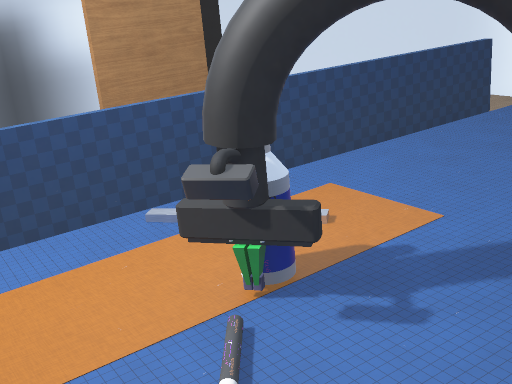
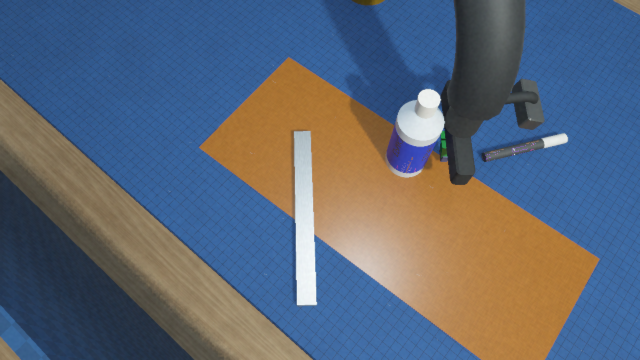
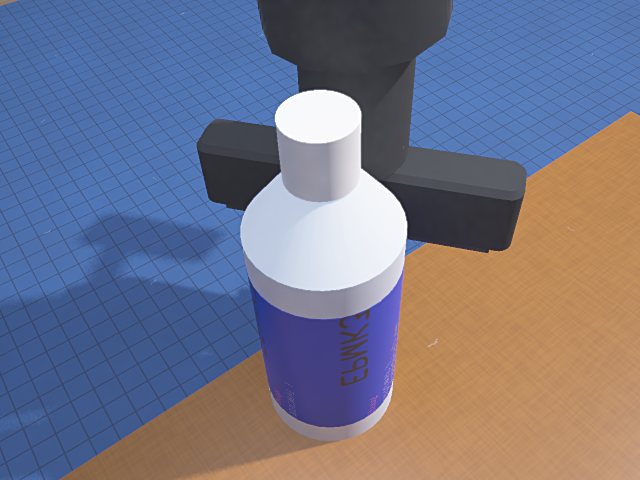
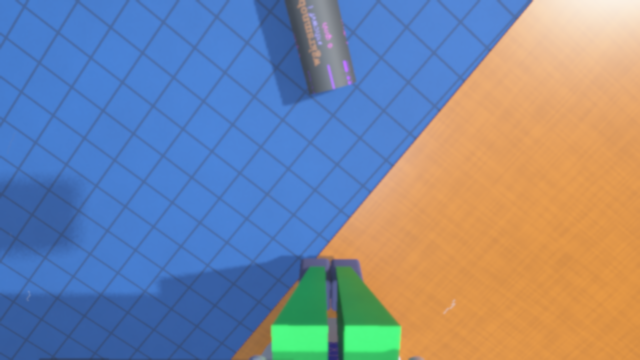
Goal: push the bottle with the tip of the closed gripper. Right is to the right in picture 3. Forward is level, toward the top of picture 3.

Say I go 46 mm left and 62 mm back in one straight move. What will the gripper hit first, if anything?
The bottle
